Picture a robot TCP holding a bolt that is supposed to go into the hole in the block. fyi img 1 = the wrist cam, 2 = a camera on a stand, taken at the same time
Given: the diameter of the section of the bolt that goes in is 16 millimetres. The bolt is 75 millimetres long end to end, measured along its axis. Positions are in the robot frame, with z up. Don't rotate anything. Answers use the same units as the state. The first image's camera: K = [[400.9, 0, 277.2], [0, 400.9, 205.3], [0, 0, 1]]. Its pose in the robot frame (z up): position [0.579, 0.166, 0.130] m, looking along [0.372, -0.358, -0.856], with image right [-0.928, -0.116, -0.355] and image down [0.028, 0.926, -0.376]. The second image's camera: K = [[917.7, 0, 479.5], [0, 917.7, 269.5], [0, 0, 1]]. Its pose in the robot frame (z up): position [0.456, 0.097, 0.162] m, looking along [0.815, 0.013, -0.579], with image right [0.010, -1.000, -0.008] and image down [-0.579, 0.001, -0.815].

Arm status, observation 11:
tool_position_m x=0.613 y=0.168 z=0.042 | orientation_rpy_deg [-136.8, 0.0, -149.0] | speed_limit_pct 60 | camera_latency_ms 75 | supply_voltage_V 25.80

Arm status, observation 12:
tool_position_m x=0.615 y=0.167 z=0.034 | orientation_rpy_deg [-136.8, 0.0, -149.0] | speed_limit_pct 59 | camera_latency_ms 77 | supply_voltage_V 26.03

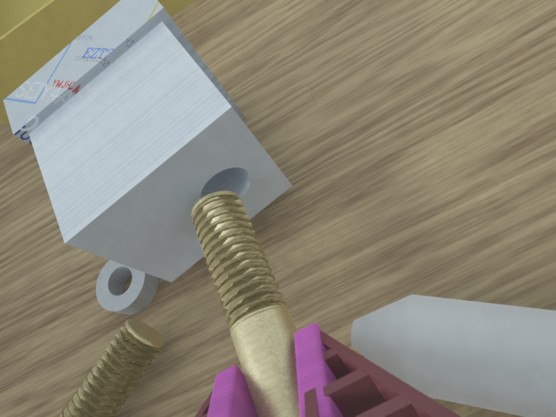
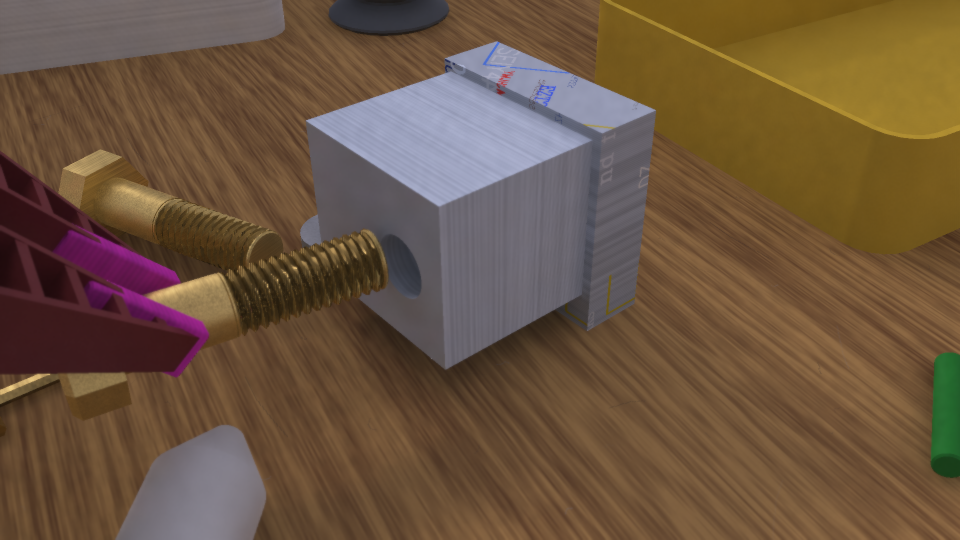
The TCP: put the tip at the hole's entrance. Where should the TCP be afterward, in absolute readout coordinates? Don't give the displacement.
x=0.613 y=0.161 z=0.033
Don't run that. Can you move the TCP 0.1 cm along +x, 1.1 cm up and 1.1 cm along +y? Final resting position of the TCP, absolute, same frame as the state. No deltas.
x=0.616 y=0.178 z=0.045
